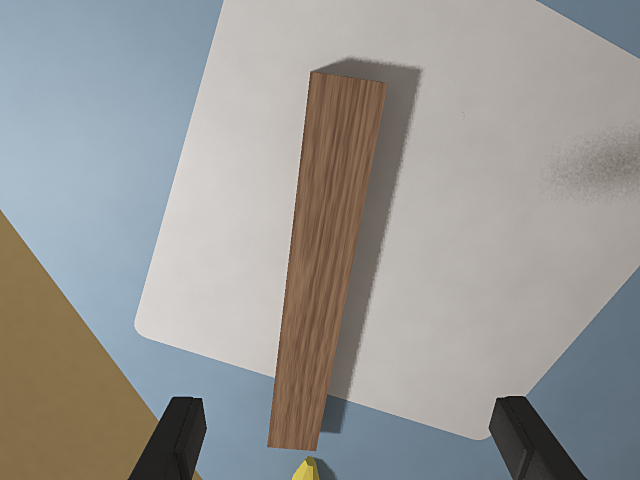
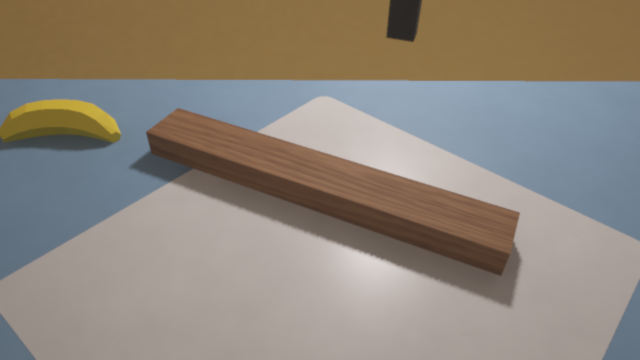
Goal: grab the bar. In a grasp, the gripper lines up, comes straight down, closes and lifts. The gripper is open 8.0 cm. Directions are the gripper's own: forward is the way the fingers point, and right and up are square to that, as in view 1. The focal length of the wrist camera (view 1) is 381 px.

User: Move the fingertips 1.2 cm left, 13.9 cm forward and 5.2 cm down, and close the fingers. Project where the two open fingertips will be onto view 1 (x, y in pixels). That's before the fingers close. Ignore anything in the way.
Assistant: (250, 296) and (370, 296)

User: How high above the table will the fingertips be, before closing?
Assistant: 1.4 cm

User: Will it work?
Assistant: Yes

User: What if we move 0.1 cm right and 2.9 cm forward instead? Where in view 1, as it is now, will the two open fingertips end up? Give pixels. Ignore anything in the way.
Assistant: (230, 344) and (460, 344)
